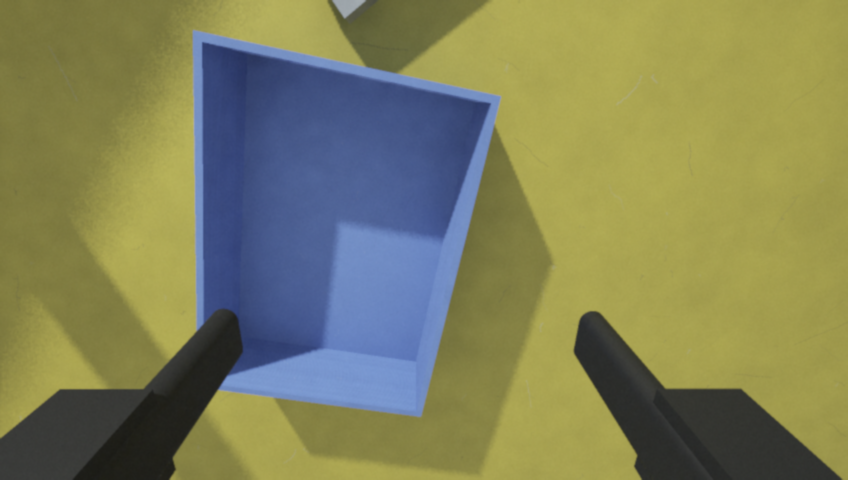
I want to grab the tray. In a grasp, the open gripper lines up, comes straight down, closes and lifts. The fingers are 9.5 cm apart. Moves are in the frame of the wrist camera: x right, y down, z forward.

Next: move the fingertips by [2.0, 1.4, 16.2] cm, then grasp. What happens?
It's held firmly, and lifts cleanly.
